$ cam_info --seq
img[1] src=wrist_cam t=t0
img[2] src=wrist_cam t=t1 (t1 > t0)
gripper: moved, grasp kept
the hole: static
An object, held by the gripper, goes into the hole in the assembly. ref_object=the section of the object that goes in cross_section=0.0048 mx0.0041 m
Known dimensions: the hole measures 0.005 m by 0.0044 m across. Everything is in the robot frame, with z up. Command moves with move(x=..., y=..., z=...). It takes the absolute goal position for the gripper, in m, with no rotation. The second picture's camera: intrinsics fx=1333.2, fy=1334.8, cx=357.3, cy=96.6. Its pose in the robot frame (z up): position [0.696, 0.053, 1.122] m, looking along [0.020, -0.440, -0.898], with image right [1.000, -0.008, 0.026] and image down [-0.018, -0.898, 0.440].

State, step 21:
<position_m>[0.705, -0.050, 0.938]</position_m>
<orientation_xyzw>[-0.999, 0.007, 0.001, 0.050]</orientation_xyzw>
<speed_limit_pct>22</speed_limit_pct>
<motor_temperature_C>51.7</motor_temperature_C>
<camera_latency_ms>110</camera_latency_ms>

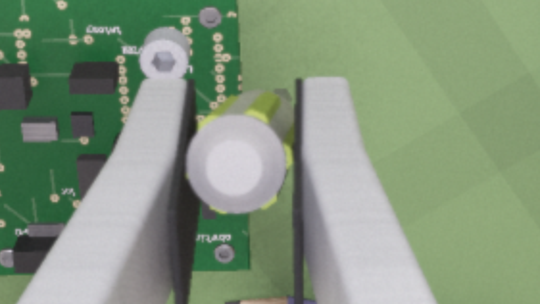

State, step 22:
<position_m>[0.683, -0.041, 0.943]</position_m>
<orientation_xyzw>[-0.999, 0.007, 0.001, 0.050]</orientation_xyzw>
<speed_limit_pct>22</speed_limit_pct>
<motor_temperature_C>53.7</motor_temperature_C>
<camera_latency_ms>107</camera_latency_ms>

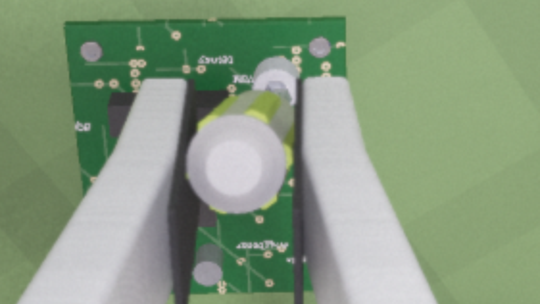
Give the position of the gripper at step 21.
[0.705, -0.050, 0.938]

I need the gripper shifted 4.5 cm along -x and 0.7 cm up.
move(x=0.638, y=-0.041, z=0.950)

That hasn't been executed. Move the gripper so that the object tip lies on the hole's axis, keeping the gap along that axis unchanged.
move(x=0.682, y=-0.044, z=0.943)
